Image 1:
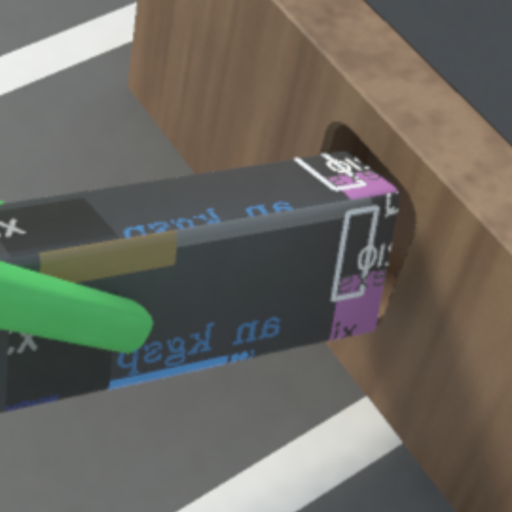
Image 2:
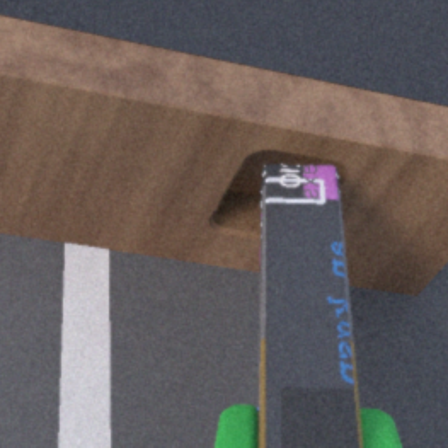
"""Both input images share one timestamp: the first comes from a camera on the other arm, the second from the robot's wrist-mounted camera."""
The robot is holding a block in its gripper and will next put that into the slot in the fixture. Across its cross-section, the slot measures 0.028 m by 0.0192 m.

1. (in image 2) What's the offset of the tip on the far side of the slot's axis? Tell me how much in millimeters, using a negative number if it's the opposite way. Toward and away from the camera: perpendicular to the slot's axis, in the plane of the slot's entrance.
0
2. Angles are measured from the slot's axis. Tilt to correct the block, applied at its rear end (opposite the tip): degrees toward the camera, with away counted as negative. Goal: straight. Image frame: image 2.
-10°
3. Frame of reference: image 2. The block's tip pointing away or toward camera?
away
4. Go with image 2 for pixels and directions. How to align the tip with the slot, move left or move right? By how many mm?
Left, 4 mm
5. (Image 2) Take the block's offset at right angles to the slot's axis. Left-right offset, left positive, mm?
-4 mm
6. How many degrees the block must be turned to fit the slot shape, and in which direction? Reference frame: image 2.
18° clockwise
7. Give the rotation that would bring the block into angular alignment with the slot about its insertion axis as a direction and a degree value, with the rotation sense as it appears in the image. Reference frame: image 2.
clockwise 18 deg
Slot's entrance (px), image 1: (354, 225)
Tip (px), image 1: (357, 241)
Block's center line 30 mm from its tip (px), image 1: (171, 276)
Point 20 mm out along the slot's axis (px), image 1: (238, 272)
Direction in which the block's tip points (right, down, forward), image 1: [0.91, -0.12, 0.39]
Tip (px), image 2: (298, 208)
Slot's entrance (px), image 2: (276, 198)
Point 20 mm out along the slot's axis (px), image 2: (283, 303)
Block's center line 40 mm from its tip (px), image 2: (306, 424)
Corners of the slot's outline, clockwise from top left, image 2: (254, 149), (350, 166), (296, 243), (207, 229)
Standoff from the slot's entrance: 2 mm
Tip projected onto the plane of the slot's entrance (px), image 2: (297, 197)
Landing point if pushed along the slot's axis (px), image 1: (371, 235)
